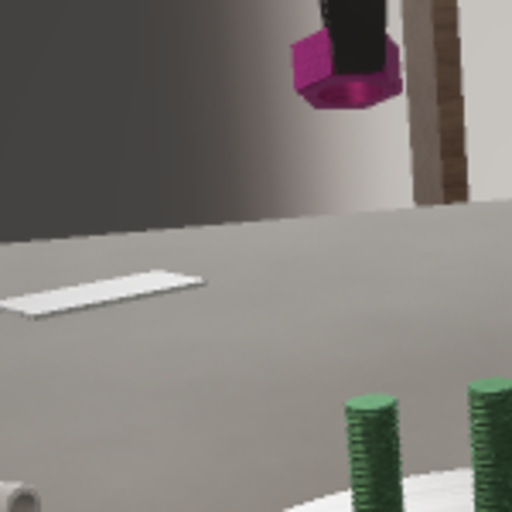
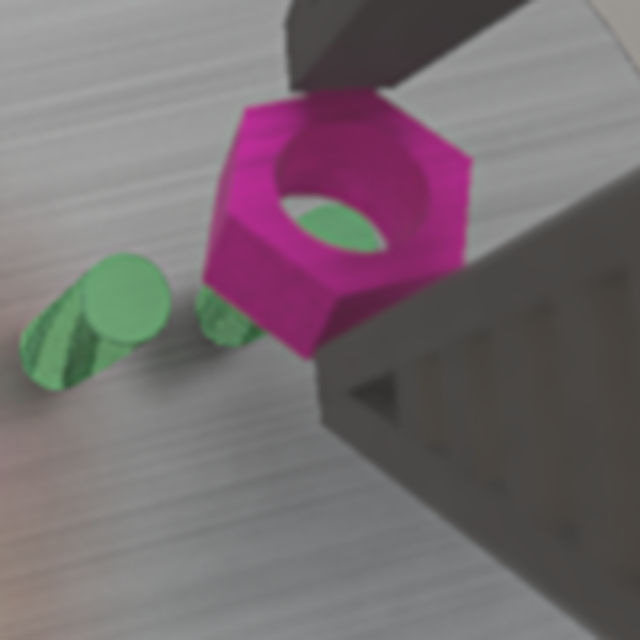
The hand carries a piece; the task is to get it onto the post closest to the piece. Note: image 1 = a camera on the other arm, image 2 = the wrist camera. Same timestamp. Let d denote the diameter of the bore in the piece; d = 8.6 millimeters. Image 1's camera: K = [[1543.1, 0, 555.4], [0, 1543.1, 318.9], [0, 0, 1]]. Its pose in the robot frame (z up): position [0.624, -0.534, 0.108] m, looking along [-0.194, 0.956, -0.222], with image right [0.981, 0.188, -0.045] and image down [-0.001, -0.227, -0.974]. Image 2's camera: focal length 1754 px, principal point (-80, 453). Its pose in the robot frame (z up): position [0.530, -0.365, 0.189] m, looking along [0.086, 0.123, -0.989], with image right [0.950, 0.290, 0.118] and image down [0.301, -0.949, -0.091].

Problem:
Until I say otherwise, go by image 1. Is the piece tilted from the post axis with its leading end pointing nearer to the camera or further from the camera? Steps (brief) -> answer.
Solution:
If it were straight, the piece would be seen about 86° from end-on
It's seen about 109° from end-on
Its rear end leans 109 - 86 = 23° further from the camera, so its leading end points nearer to the camera
So: nearer

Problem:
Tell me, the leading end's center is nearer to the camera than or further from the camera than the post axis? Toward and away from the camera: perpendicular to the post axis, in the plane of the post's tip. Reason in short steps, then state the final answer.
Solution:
Image 1: leading end at (349, 93), post at (370, 401)
Image 2: leading end at (317, 257), post at (127, 298)
Let g be the gap along the axis, d the offset away from image 1's camera, and s the offset to the right in image 1
s ≈ 0.3 mm
In image 1 it looks 41.3 mm out along the axis: 0.96 g + 0.27 d = 41.3
In image 2 it looks 4.7 mm across the axis (down is positive): -0.81 d + 0.59 s = 4.7
Solving: g = 44.6 mm, d = -5.6 mm
So: nearer

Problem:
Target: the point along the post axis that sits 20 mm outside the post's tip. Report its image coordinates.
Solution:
(360, 264)

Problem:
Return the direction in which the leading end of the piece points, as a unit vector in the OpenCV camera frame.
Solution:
[0.11, 0.98, -0.18]

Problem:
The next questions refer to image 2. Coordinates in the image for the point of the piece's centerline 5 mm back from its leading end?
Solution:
(342, 204)

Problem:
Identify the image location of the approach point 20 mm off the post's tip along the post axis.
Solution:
(192, 248)

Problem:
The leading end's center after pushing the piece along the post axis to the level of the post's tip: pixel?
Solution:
(133, 366)

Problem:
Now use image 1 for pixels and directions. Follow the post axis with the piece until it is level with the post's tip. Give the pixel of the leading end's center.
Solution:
(373, 411)

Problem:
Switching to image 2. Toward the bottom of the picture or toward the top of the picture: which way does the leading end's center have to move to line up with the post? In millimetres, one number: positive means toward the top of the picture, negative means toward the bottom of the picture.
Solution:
+5.6

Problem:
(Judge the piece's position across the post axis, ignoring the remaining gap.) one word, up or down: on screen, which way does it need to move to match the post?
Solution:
up

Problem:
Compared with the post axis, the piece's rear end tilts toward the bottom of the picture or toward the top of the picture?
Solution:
up

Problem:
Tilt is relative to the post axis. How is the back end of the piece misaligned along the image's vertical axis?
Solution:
Tilted up
